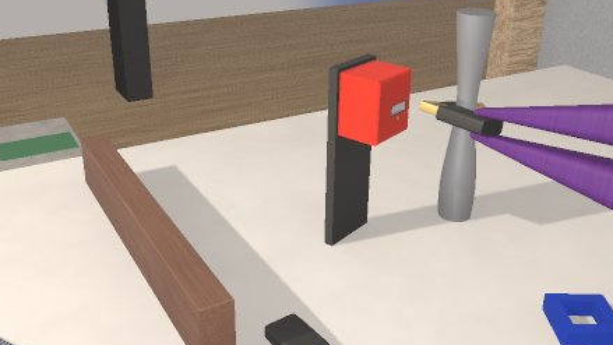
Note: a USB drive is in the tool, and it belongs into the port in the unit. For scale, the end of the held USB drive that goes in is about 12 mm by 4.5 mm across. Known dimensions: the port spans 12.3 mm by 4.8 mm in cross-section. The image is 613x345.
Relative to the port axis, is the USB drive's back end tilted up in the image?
No
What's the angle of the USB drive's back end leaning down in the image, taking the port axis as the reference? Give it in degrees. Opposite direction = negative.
4
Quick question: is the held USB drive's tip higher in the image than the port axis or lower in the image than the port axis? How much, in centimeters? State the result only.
Higher, 0.5 cm
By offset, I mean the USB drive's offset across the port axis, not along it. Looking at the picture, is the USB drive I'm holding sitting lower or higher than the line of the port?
higher
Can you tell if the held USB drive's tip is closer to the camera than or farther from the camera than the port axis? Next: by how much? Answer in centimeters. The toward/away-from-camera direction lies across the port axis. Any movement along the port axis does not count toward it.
Closer, 0.4 cm
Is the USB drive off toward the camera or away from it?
toward
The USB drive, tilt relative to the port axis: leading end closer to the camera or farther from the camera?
Farther
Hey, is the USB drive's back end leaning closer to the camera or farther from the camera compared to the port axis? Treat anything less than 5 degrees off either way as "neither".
Closer
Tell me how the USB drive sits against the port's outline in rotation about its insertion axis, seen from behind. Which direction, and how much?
Clockwise, 14 degrees
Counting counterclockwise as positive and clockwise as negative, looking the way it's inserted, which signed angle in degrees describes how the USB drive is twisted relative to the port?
-14°
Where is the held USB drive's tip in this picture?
[427, 105]
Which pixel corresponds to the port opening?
[398, 108]
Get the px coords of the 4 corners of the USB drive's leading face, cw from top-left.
[420, 100], [436, 101], [433, 110], [418, 109]
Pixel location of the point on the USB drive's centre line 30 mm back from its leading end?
[479, 123]
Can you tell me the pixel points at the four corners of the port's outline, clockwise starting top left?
[392, 106], [405, 100], [404, 109], [391, 116]
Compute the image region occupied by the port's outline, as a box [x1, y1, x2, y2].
[391, 100, 405, 116]
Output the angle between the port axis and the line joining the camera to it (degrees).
61 degrees
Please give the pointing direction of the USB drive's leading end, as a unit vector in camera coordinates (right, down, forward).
[-0.65, -0.30, 0.70]
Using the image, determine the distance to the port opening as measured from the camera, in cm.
33.1 cm
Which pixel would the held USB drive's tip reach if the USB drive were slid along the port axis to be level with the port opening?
[397, 97]
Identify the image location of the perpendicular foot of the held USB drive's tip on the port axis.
[428, 116]
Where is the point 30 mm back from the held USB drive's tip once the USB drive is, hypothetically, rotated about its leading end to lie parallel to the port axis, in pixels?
[485, 120]
